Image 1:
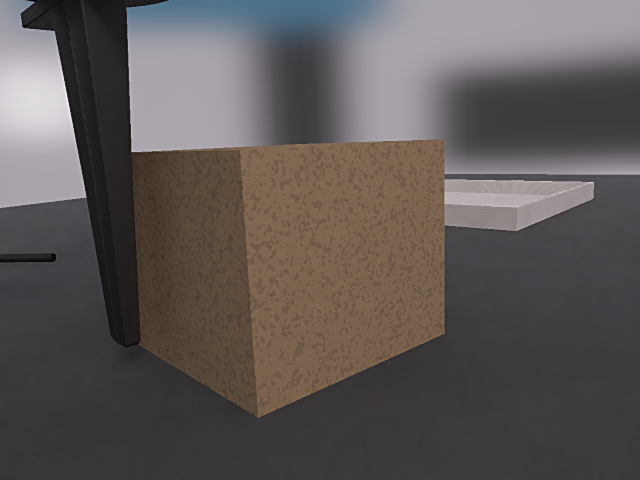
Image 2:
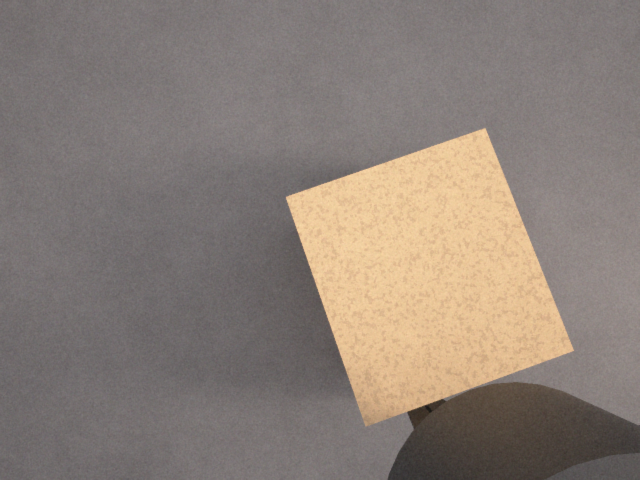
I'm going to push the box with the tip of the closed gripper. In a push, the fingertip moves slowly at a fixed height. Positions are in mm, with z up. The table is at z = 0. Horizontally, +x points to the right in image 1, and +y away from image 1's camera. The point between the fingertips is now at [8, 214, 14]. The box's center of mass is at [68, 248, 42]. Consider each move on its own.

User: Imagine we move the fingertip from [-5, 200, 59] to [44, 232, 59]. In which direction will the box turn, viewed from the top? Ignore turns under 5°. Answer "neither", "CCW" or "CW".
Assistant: neither

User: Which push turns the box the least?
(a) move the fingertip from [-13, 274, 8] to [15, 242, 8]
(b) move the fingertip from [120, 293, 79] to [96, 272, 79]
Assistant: (b)

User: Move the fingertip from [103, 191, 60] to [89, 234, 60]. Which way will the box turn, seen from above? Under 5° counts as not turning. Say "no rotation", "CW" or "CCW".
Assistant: CCW
